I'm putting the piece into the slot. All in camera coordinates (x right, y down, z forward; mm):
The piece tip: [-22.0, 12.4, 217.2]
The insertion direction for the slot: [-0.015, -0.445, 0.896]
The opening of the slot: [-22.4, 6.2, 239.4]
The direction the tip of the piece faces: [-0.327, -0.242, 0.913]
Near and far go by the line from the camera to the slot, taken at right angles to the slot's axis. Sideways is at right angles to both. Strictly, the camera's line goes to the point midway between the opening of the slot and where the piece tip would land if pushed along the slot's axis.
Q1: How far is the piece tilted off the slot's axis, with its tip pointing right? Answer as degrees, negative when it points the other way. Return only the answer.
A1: -16
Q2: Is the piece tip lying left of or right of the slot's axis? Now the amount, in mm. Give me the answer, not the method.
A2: 0.6 mm left
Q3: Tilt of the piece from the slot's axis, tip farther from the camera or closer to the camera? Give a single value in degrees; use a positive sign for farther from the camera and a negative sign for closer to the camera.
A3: 14
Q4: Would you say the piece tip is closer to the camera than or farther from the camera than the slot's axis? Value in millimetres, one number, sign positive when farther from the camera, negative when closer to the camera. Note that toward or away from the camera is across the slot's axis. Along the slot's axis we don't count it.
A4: -4.3
